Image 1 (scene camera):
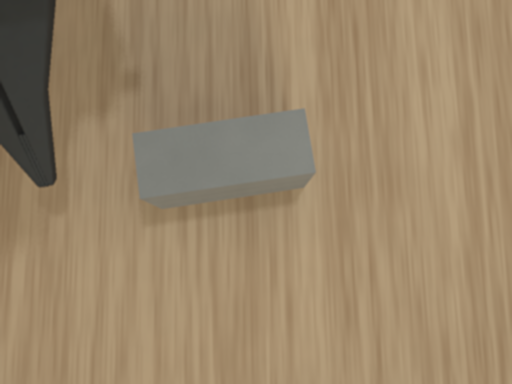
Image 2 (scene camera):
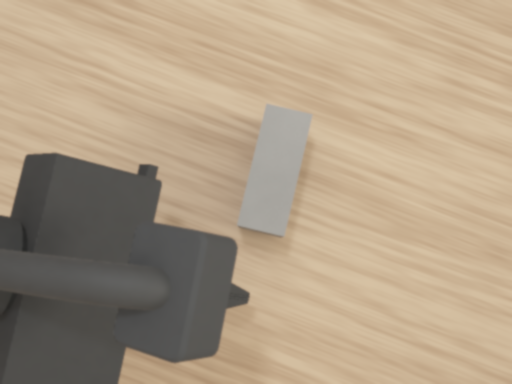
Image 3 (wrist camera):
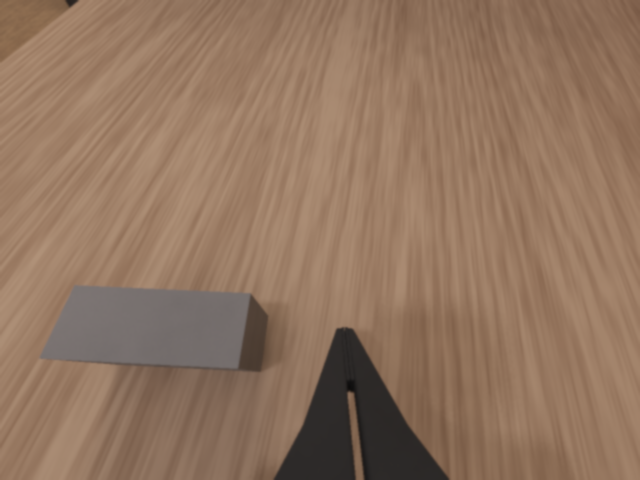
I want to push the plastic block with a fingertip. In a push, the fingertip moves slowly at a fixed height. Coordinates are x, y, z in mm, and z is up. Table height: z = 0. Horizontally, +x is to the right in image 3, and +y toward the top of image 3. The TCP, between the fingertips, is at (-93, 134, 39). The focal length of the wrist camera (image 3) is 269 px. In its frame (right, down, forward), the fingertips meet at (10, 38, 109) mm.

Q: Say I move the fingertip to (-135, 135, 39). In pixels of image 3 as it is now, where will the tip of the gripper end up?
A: (240, 329)

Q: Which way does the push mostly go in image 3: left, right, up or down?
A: left

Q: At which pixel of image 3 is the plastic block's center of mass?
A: (176, 332)

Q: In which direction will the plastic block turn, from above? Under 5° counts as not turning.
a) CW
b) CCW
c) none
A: c
